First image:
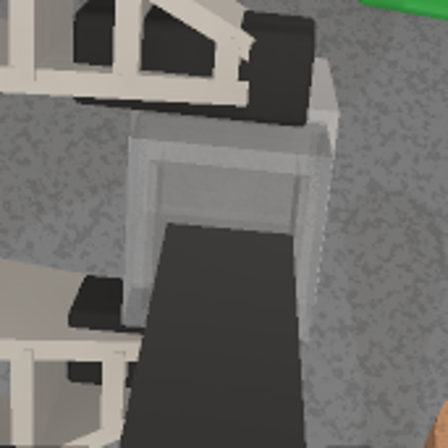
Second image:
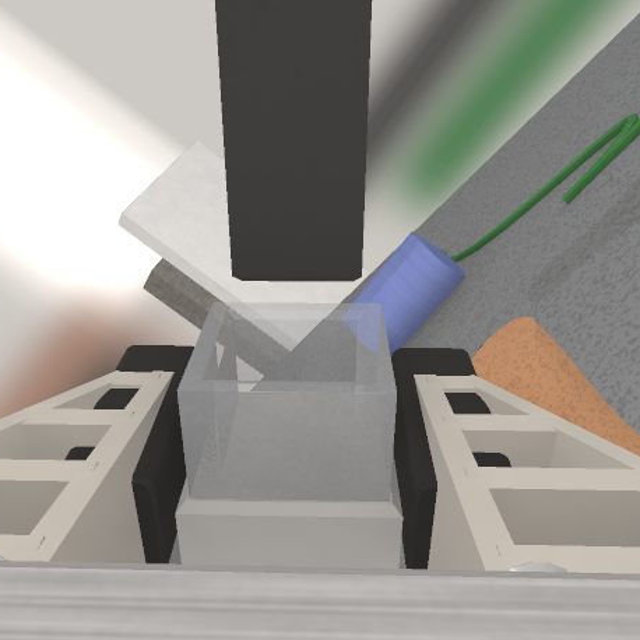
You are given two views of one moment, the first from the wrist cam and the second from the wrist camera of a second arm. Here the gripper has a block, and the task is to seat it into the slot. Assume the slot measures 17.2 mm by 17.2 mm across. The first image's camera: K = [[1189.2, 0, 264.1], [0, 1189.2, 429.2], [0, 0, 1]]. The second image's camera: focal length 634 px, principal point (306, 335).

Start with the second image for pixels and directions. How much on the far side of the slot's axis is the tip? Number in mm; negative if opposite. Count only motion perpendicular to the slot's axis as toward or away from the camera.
+1
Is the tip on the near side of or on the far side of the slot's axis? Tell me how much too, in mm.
1 mm to the far side
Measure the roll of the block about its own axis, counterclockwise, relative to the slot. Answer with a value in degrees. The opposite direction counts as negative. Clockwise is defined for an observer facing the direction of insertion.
0
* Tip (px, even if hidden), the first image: (225, 284)
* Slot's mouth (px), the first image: (223, 244)
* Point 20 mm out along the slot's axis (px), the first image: (217, 308)
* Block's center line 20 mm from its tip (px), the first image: (219, 359)
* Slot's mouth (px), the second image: (292, 341)
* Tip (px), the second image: (299, 262)
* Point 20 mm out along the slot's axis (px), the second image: (289, 181)
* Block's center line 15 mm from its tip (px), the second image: (298, 131)
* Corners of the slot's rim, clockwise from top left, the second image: (233, 312), (357, 313), (364, 377), (213, 375)
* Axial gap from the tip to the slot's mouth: 10 mm
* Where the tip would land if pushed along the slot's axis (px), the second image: (300, 339)
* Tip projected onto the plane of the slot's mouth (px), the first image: (227, 252)
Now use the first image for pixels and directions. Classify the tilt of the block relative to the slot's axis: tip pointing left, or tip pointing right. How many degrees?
0°
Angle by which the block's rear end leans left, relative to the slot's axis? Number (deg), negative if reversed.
0
